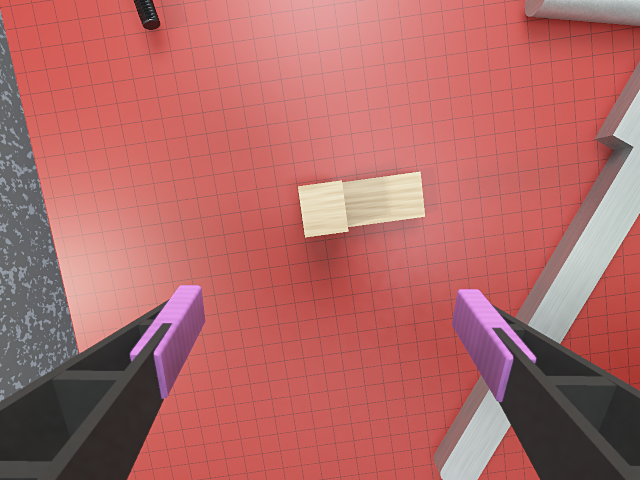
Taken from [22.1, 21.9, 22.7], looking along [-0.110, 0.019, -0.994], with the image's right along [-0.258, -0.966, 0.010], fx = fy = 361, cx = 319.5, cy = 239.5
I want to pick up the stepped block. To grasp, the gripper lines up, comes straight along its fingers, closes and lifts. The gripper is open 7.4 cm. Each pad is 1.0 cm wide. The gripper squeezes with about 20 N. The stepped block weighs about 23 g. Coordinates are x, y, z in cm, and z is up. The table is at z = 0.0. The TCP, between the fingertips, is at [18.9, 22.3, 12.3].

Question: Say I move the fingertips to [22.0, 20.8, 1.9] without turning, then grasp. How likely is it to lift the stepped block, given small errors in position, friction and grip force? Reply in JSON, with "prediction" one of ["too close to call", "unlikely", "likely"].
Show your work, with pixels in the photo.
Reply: Open fingertips: [271, 194] and [400, 196]
Their height above the table: 1.9 cm
Way in: clear.
The fingers overlap it by 2.1 cm from their tips.
Width at the pads: 2.4 cm
Once gripped, the pads press on it head-on.
Weight: about 23 g
Center of mass: [345, 204]
The pads can hold that.
Answer: {"prediction": "likely"}

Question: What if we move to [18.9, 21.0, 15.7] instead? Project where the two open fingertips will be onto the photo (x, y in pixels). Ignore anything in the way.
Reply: [216, 336] and [583, 340]

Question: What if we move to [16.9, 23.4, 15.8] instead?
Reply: [128, 463] and [488, 465]

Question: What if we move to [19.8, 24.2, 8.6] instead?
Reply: [182, 267] and [368, 270]

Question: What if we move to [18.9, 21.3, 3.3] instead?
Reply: [273, 251] and [409, 253]

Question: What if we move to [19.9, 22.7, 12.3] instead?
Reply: [180, 275] and [433, 279]

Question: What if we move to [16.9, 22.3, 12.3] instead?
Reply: [224, 368] and [468, 371]

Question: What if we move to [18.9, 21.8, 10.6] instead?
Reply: [235, 285] and [450, 288]
